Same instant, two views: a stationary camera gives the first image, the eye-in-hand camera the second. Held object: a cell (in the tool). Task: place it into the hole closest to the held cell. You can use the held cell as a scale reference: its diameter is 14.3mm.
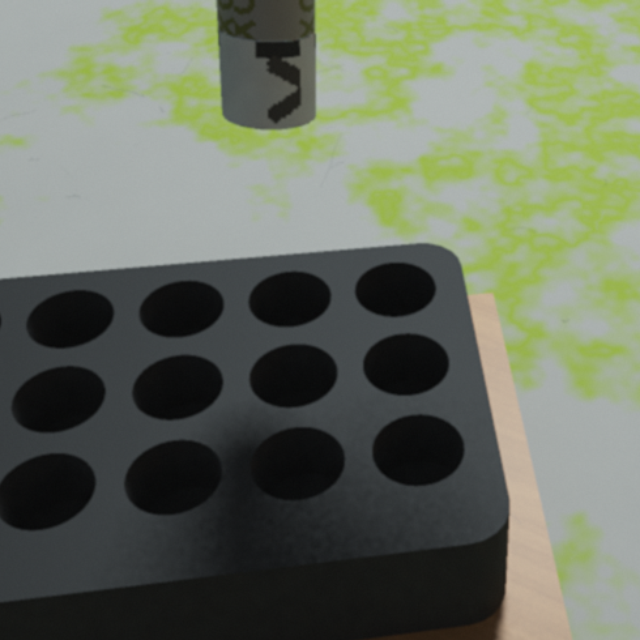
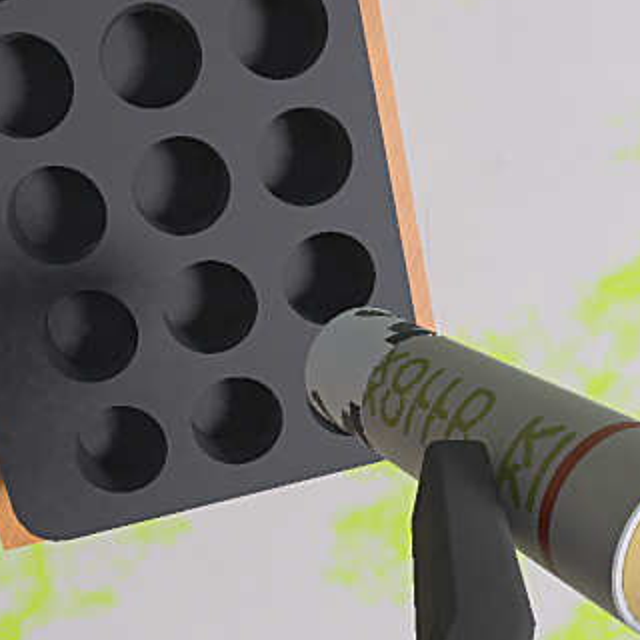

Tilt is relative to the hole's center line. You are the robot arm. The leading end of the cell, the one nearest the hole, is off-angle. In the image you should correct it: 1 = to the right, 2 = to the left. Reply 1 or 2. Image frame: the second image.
1
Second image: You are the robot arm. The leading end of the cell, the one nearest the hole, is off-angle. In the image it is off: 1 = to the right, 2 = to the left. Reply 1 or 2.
2
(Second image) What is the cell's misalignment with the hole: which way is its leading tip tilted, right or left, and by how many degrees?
Left, 16 degrees
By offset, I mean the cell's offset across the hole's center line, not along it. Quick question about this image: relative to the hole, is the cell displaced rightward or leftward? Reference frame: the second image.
It's displaced leftward.
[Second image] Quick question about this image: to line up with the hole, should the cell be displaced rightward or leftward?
It should be displaced rightward.
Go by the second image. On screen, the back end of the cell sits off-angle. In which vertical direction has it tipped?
Down
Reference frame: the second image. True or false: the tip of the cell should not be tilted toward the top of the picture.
True
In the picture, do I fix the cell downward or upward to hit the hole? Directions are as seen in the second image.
Fix it upward in the picture.
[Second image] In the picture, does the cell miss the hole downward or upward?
It misses downward in the picture.
